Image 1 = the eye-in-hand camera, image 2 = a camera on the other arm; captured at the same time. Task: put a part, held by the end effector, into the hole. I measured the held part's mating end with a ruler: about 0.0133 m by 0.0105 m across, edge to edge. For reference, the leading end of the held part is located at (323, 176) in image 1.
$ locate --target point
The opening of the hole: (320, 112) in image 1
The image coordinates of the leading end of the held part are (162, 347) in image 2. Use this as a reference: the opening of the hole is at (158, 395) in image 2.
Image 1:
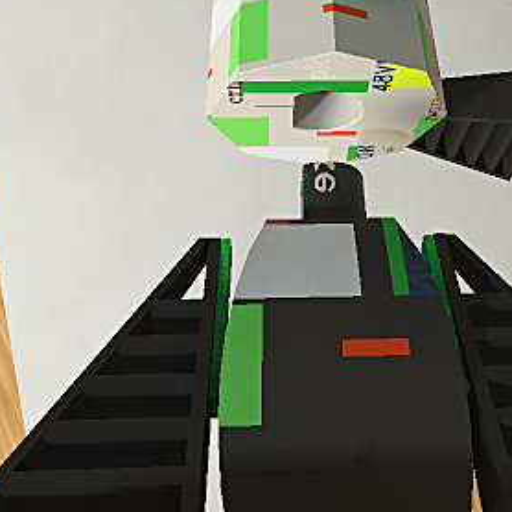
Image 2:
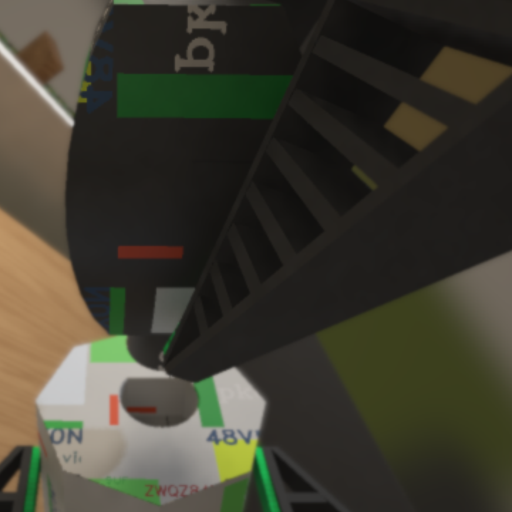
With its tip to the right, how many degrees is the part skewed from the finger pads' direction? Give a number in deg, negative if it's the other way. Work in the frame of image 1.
0
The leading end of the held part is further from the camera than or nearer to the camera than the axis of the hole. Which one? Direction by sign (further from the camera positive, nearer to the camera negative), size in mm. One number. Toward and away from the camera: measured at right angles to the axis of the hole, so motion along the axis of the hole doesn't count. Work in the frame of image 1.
0.0
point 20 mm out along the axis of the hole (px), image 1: (326, 224)
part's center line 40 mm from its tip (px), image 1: (337, 465)
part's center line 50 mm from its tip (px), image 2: (183, 64)
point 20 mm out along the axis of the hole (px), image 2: (165, 312)
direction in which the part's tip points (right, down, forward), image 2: [-0.01, 0.87, 0.49]
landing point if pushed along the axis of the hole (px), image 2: (158, 395)
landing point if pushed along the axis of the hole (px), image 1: (320, 112)
